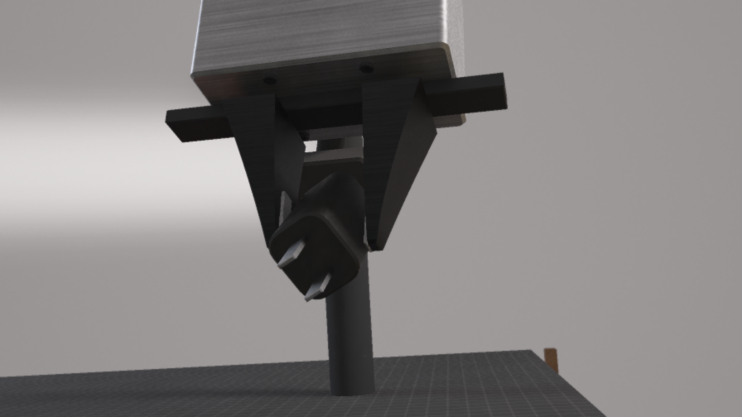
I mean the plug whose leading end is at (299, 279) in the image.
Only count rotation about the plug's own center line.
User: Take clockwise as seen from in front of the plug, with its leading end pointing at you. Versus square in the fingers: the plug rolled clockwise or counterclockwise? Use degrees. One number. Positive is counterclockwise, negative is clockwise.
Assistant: 30
